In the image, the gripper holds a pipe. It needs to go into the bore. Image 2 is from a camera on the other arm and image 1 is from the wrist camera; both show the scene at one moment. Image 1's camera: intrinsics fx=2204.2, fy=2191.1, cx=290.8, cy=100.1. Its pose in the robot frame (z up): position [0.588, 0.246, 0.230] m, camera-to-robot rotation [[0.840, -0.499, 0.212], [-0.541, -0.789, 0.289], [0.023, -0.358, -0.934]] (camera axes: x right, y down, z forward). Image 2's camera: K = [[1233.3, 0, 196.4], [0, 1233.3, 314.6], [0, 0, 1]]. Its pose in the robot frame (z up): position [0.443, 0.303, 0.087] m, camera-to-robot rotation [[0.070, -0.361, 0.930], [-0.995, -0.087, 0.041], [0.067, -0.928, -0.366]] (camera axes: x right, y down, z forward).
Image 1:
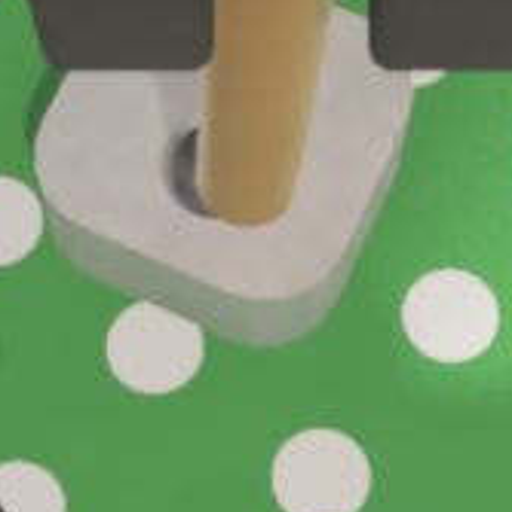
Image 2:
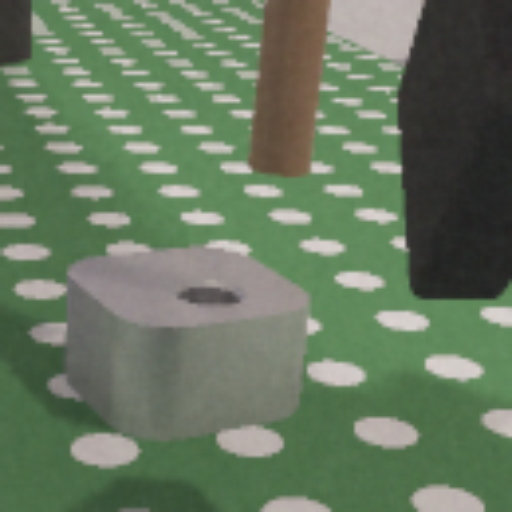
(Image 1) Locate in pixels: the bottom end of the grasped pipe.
[247, 178]

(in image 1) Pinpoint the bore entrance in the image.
[218, 164]

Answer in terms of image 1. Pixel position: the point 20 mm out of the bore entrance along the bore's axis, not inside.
[216, 93]

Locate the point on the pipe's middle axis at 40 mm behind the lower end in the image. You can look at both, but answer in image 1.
[269, 5]

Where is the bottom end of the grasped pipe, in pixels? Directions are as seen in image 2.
[278, 168]

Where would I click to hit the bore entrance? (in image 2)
[209, 292]

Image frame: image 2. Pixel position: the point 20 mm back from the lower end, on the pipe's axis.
[294, 33]

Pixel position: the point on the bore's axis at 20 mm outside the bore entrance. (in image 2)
[218, 169]

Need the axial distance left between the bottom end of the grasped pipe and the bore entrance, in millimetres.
22 mm

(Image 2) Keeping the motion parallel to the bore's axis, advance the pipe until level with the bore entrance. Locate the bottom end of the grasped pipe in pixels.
[266, 302]

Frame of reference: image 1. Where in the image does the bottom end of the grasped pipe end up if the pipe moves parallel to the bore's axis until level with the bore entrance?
[246, 248]

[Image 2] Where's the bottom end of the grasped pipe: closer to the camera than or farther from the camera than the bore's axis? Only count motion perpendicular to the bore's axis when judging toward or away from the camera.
Closer

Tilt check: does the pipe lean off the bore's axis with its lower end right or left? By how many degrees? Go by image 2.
Left, 1°
